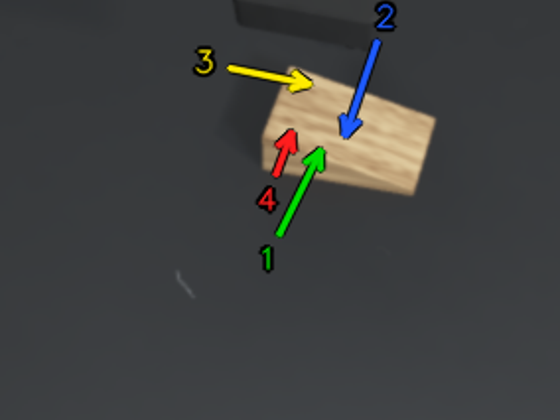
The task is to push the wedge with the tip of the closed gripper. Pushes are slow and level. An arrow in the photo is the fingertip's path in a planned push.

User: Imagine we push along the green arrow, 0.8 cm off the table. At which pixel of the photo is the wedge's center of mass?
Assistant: [331, 131]

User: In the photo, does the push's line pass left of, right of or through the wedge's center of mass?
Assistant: Through it

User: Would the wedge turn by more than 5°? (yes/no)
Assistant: no
